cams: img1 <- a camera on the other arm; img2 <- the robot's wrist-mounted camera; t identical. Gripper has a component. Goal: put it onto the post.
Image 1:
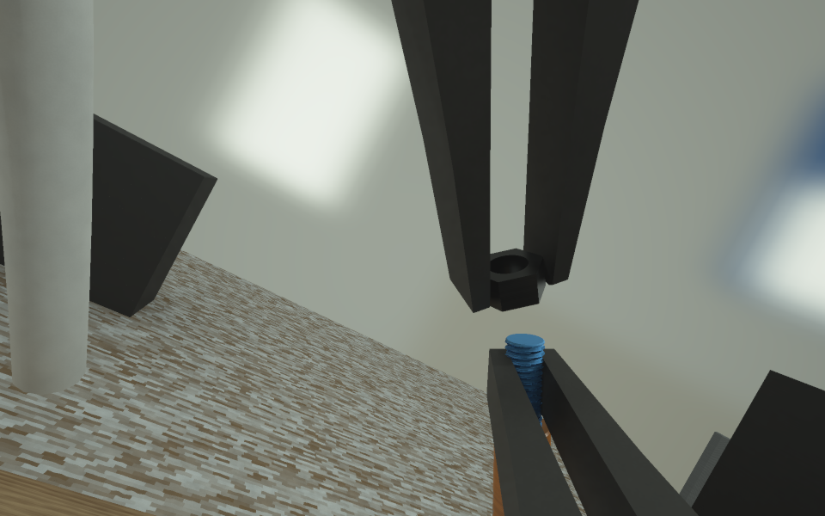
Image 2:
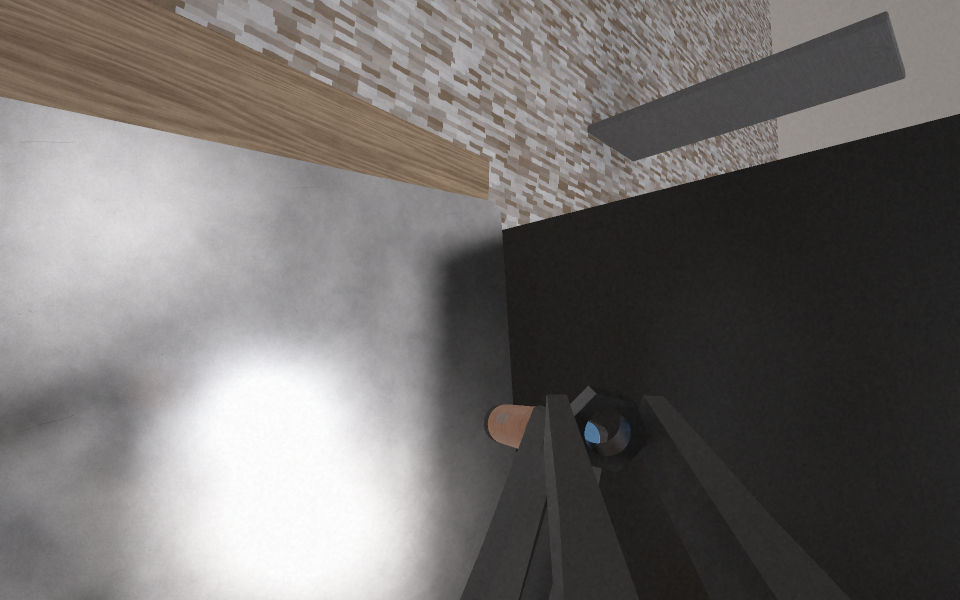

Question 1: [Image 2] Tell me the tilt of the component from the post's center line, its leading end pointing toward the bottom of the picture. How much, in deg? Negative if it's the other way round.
-15
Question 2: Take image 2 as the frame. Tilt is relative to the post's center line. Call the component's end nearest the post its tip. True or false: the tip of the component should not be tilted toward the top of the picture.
True
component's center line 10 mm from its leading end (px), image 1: (507, 264)
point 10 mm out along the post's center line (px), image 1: (525, 306)
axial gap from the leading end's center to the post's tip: 13.1 mm
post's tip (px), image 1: (524, 338)
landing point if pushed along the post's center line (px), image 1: (510, 333)
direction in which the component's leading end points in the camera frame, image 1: [0.20, 0.89, 0.41]
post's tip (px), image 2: (583, 439)
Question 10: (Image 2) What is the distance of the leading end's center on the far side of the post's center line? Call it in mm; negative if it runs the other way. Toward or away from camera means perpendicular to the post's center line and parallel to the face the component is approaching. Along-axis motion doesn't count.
-2.8
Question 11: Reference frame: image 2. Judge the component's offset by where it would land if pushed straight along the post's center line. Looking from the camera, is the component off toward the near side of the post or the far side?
Near side
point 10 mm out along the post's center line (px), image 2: (599, 442)
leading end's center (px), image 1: (511, 293)
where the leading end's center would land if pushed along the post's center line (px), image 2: (577, 419)
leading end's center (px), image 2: (598, 422)
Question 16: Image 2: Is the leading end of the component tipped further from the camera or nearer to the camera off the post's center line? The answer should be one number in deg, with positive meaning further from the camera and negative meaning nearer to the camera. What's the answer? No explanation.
+13
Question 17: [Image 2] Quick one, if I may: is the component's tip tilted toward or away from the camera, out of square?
Away
